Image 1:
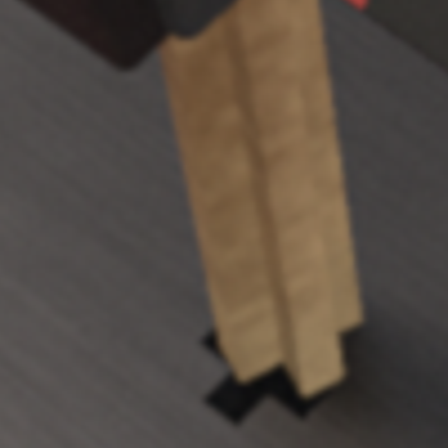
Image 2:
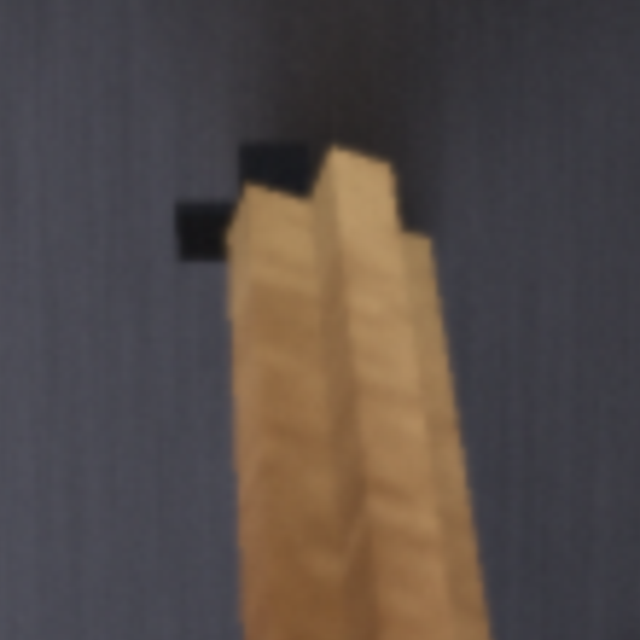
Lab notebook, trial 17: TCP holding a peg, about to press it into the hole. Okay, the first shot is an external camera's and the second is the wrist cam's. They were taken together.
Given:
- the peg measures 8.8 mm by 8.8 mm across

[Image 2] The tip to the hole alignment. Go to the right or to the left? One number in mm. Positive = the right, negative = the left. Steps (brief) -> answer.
Tip at (327, 234), hole at (274, 232)
Gap along the axis ≈ 0.3 mm
Pushed straight in, it lands at (327, 231)
Its miss has a component of 53.3 px to the right
Scale that way ≈ 21.56 px/mm
Offset = 53.3 / 21.56 = 2.5 mm
So: -2.5
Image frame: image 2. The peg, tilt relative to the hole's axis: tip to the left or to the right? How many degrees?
0 deg
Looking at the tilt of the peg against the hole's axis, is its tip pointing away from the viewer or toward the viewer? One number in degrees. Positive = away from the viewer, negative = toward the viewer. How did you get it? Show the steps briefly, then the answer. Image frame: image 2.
If it were straight, the peg would be seen about 24° from end-on
It's seen about 27° from end-on
Its rear end leans 27 - 24 = 3° away from the viewer, so its tip points toward the viewer
So: -3
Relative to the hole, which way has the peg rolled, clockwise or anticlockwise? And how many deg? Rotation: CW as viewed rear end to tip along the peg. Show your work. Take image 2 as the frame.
Across its tip, its midline runs from (237, 207) to (417, 262)
Matched to the hole, that would run from (232, 235) to (423, 234)
So it's rolled about 19° clockwise
So: 19 deg clockwise
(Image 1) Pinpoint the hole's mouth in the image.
(267, 365)
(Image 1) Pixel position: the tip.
(292, 336)
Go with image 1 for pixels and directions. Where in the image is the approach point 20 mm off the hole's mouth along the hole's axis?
(227, 208)
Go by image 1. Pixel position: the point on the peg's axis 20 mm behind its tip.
(265, 184)
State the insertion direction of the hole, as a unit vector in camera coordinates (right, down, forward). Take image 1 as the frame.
[0.02, 0.51, 0.86]
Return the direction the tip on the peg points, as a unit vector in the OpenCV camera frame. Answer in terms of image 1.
[-0.01, 0.50, 0.87]
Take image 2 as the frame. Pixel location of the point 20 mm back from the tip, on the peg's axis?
(348, 451)
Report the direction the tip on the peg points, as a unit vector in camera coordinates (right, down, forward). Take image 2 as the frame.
[0.10, -0.39, 0.92]
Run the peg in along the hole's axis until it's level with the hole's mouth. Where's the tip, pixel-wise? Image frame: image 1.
(292, 338)
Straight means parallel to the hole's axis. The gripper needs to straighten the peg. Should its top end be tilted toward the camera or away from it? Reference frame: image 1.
away
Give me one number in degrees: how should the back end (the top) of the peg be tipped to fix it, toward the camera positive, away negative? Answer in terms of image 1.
-2°
